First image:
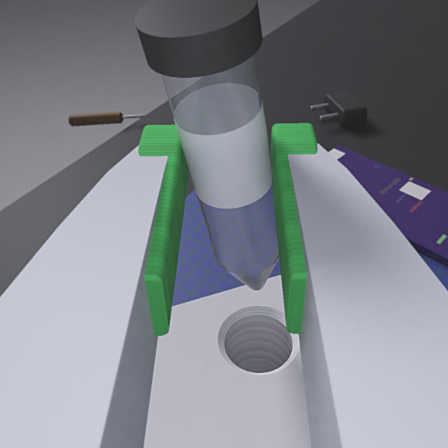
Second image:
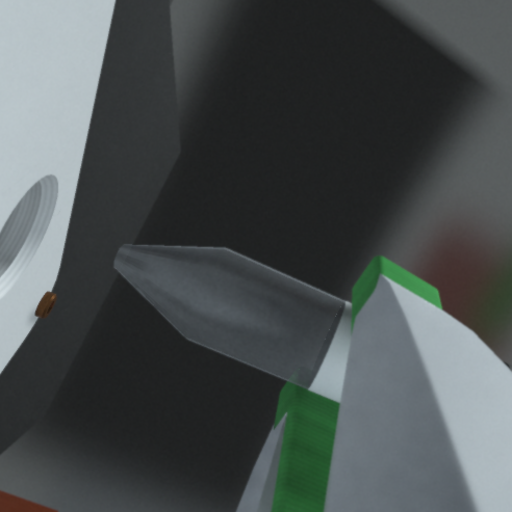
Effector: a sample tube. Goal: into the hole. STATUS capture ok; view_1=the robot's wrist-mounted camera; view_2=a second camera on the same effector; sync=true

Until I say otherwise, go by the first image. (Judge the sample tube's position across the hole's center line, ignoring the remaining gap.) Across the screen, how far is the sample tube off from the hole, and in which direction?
0.7 mm to the left

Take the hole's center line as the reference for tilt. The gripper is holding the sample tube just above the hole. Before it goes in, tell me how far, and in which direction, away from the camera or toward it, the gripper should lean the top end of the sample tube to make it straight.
6 degrees, away from the camera

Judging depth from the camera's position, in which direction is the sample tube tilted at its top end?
Toward the camera's position

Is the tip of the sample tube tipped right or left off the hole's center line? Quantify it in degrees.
right, 8 deg

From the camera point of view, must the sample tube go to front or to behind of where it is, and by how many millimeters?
To front, 7.5 mm

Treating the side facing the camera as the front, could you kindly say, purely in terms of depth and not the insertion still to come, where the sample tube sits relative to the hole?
Behind it

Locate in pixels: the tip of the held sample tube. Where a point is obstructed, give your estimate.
[256, 283]

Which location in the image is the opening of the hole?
[258, 338]

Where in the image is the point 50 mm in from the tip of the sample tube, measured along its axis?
[219, 113]

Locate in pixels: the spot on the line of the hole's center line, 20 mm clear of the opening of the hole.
[259, 281]

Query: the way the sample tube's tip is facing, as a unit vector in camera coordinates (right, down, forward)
[0.15, 0.73, 0.66]

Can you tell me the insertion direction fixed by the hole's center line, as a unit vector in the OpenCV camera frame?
[0.01, 0.81, 0.59]

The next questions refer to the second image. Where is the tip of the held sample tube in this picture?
[119, 256]

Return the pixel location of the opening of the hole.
[21, 240]

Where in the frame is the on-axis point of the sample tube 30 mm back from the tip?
[302, 334]

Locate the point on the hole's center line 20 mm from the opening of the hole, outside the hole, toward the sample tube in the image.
[162, 309]

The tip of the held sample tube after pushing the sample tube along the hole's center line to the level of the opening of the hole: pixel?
[46, 218]

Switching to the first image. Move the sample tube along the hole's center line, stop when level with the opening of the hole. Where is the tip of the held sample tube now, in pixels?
[256, 313]

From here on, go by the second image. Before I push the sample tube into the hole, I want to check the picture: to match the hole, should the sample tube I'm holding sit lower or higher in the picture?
lower

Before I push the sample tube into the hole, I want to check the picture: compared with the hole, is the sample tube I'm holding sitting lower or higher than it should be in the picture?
higher

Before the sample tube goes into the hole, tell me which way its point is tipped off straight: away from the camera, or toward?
Away

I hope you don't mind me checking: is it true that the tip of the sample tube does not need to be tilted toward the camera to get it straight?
No
